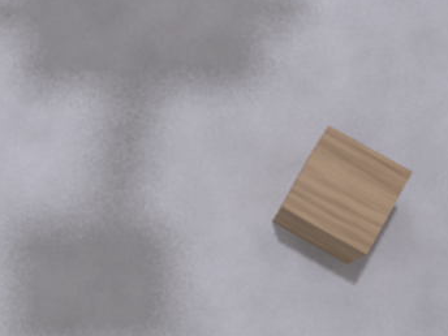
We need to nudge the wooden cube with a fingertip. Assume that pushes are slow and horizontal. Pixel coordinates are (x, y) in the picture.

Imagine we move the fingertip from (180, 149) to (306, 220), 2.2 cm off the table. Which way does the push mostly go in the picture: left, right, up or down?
right

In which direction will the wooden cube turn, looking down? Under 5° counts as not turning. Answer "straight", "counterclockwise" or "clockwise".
counterclockwise
